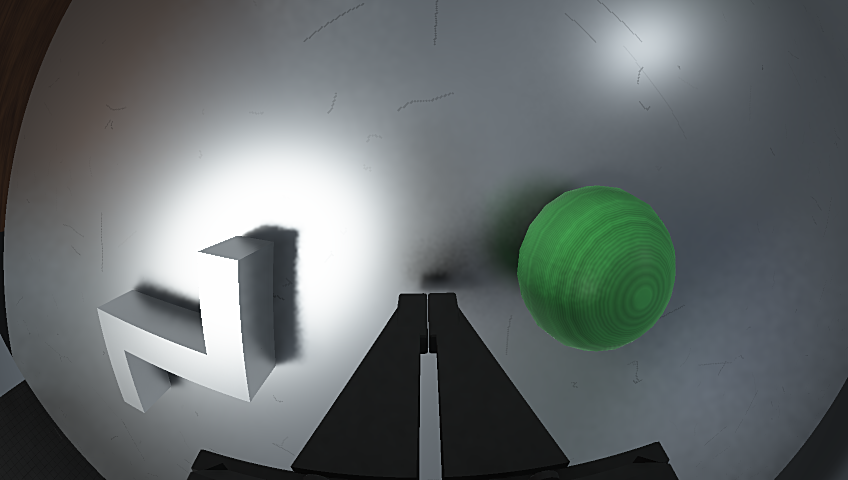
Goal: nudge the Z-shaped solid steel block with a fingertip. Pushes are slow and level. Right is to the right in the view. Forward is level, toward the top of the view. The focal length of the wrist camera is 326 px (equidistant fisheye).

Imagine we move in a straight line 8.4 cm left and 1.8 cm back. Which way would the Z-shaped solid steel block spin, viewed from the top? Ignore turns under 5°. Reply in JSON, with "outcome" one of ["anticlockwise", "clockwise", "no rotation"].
{"outcome": "no rotation"}

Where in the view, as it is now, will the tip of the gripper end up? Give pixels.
(228, 332)

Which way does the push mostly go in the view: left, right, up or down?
left

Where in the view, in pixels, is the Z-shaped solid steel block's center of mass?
(177, 338)

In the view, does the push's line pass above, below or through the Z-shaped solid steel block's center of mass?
Through it
